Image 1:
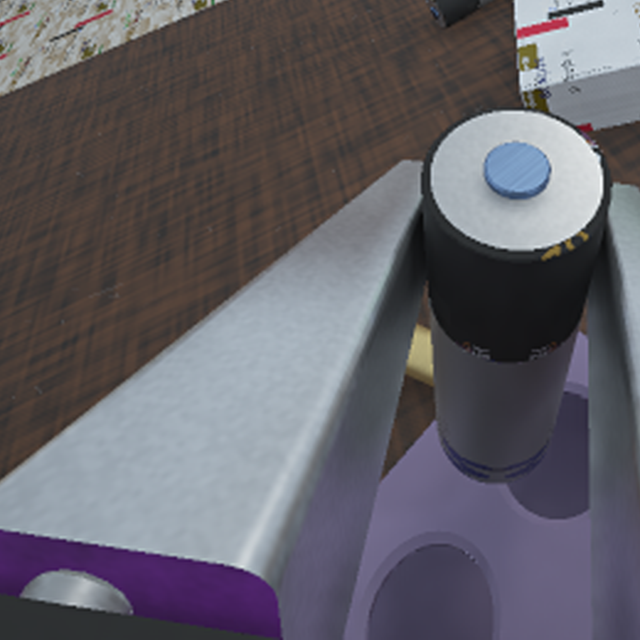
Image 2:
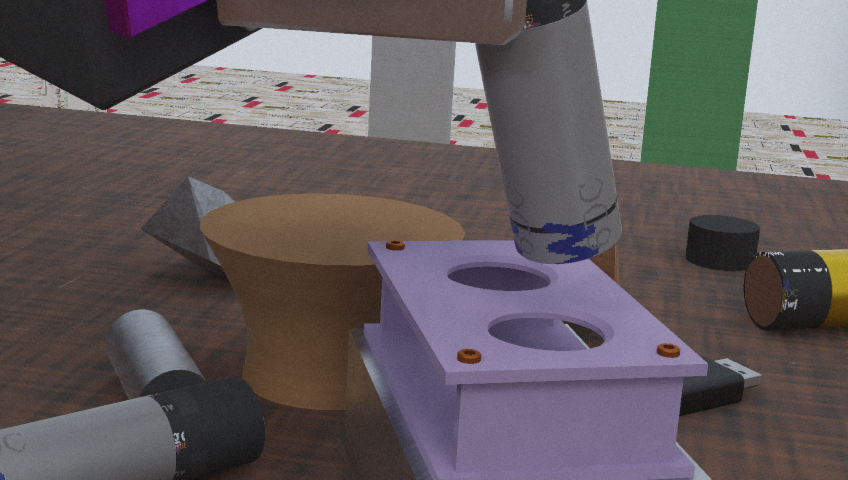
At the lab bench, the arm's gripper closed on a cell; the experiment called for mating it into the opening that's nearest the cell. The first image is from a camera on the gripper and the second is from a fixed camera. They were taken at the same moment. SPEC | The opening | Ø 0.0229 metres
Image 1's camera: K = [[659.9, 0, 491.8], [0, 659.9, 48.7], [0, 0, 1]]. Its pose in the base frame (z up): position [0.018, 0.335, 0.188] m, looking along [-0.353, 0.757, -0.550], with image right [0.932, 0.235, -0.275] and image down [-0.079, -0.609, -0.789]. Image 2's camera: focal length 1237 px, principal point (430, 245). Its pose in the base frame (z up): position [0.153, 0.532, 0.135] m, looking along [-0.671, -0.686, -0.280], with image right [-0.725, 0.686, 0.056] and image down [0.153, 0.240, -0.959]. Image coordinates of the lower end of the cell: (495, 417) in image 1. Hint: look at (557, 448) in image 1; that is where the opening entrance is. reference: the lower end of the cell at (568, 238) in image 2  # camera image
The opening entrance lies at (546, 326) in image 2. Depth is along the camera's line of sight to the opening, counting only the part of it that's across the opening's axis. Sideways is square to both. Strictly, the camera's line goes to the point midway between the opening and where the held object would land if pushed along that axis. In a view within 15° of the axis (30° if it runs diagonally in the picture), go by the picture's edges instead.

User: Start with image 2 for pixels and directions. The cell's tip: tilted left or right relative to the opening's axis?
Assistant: Right
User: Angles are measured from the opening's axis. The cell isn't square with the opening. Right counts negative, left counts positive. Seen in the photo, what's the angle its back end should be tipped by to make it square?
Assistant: -13°
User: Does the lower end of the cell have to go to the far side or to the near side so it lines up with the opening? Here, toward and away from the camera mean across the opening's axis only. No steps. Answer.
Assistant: Near side
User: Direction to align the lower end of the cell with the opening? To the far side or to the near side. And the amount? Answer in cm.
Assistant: Near side, 0.7 cm
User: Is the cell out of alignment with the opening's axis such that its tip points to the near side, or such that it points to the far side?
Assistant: Far side
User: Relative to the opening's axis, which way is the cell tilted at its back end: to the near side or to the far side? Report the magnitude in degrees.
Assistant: Near side, 13°
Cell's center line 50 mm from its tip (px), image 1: (508, 270)
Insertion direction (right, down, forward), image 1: [0.27, 0.79, 0.55]
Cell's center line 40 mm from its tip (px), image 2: (534, 45)
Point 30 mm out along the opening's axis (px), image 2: (559, 175)
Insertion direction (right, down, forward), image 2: [-0.06, 0.96, 0.28]
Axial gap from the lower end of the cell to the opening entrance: 1.6 cm
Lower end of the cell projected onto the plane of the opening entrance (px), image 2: (561, 315)
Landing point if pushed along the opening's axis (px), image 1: (517, 457)
